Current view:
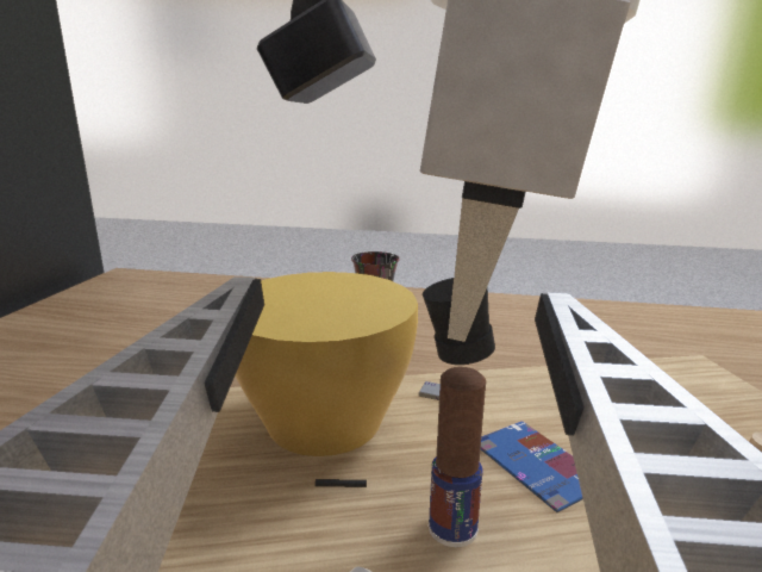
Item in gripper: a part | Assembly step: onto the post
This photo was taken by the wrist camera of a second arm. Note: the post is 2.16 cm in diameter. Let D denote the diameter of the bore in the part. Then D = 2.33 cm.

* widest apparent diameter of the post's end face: 38 px
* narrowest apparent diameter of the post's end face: 18 px
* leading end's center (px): (466, 350)
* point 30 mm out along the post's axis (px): (467, 316)
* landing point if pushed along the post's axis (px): (464, 375)

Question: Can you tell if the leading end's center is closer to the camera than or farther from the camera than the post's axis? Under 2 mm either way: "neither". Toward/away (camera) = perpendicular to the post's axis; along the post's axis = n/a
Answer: neither
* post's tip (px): (463, 375)
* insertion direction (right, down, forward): [-0.01, 0.95, 0.33]
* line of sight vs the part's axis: 63 deg

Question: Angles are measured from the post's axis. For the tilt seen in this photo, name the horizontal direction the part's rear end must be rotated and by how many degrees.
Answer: Right, 13°
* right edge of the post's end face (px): (482, 377)
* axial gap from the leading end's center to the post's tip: 13 mm
